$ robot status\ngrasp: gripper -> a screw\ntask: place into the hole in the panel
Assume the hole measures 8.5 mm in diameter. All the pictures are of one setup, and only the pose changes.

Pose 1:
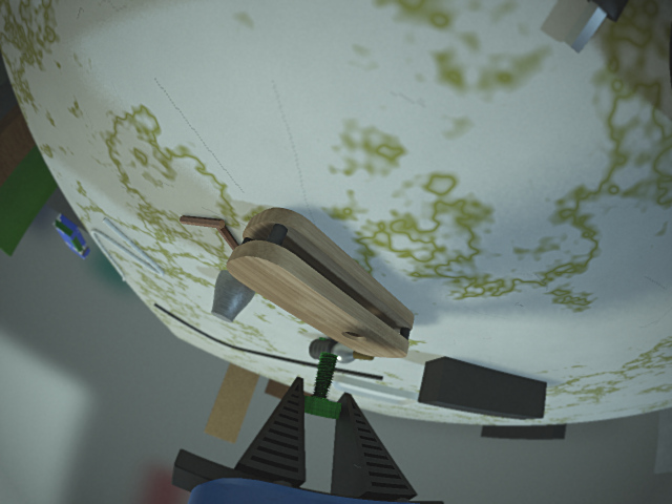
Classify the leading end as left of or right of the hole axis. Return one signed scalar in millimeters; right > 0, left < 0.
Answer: -7.8
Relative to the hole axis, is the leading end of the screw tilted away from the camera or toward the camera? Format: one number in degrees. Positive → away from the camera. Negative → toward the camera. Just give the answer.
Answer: -2
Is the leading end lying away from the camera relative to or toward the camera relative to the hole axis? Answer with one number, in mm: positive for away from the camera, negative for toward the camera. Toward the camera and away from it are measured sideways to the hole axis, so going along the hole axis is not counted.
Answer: 0.4
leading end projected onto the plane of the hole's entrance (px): (336, 331)

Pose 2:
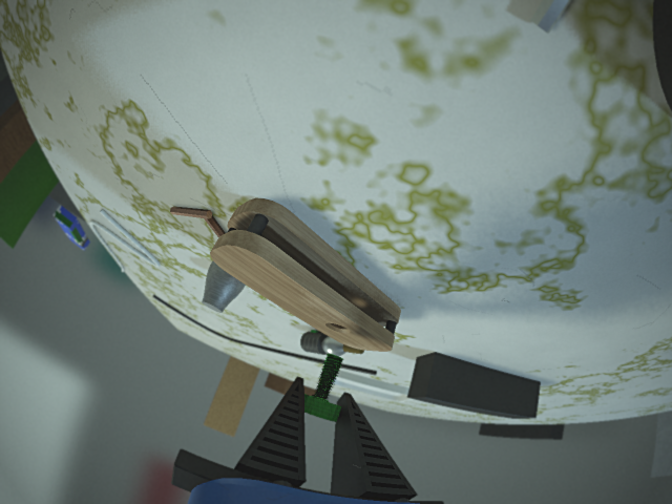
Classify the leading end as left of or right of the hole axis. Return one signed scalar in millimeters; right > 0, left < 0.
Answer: 2.8
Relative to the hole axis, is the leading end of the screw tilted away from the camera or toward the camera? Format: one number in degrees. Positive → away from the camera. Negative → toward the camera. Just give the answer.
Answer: -2
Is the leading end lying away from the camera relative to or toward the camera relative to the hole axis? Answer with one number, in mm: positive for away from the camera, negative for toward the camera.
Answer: 0.6
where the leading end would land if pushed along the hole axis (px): (343, 330)

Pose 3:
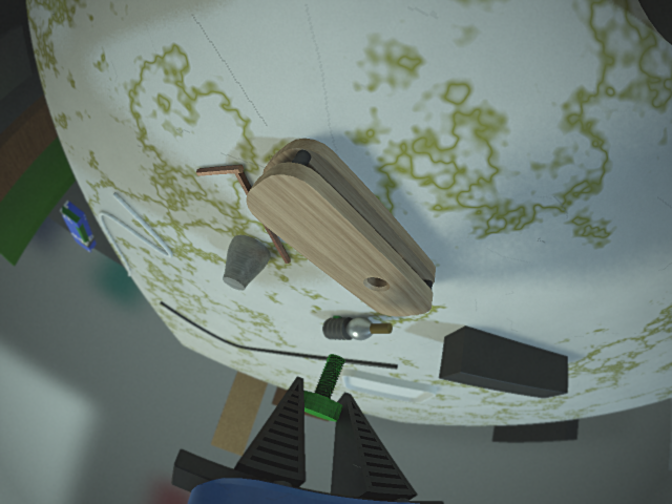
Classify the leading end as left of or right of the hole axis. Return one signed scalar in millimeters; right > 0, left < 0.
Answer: -8.1
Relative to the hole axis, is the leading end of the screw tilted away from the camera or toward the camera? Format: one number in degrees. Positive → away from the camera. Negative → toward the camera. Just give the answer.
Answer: 5
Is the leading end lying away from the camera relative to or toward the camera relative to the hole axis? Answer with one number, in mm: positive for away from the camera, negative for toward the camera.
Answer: 19.5
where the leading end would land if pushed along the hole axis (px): (353, 299)

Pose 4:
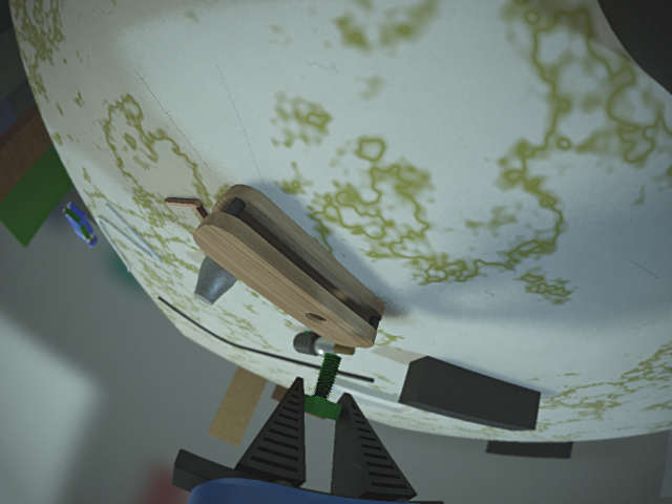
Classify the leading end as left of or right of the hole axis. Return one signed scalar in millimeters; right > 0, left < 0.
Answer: 12.4
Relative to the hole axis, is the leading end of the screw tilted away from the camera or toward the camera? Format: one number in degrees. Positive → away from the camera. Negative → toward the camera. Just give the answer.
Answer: -1
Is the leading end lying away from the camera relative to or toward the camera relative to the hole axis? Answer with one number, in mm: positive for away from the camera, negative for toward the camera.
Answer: 2.7
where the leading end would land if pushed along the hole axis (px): (342, 331)

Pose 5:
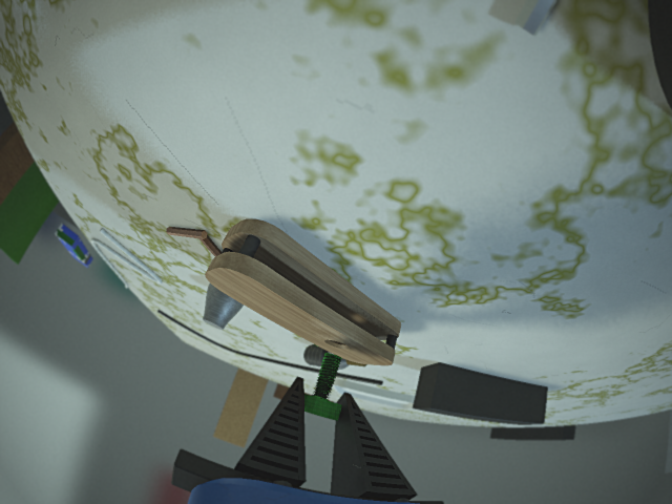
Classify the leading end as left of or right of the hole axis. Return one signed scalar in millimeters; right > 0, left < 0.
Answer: 0.0
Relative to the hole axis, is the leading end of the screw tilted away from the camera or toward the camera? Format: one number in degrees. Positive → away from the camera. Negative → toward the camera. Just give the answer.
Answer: 0
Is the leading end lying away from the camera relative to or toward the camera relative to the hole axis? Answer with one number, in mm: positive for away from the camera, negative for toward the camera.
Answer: 0.0
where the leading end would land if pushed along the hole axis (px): (336, 344)

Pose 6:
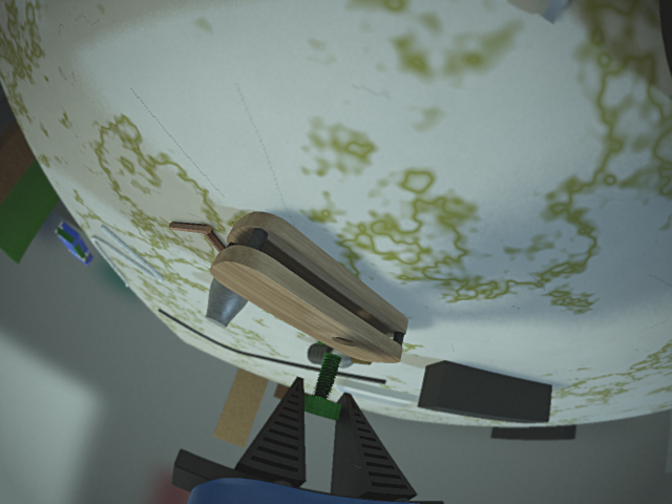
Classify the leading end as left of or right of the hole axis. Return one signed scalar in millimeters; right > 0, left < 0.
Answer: -2.5
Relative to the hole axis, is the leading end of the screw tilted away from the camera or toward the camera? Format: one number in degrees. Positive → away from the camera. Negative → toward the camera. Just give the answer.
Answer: 0
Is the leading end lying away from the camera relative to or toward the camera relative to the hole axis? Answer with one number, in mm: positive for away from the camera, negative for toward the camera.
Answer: 3.1
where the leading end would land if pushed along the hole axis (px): (337, 341)

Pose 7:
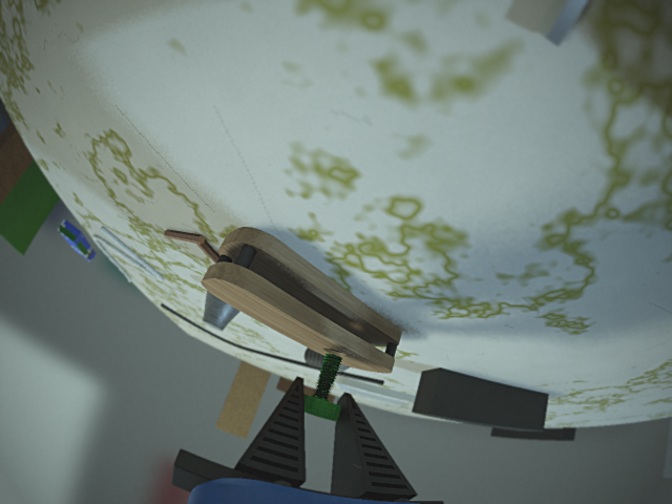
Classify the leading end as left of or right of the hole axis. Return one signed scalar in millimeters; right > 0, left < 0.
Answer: 0.0
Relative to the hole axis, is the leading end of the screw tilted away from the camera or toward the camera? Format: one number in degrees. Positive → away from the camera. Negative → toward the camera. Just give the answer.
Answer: 0
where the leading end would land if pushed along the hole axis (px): (335, 352)

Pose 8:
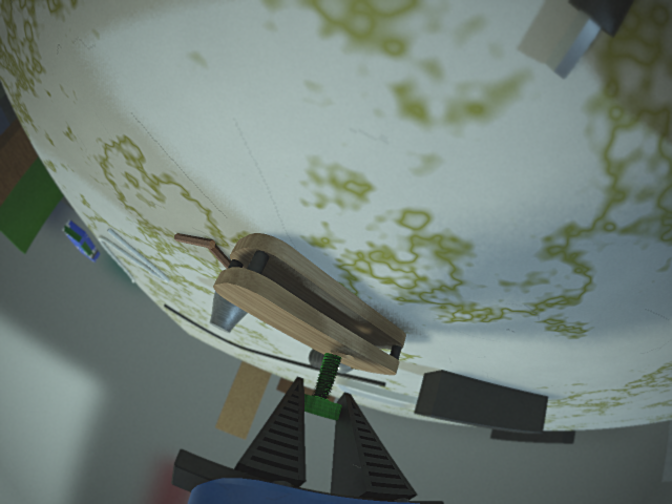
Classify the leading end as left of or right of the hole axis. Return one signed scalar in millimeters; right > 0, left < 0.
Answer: -3.4
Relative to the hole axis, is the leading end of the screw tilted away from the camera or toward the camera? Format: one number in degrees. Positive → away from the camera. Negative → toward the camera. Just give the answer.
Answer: 1
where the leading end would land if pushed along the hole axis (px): (335, 351)
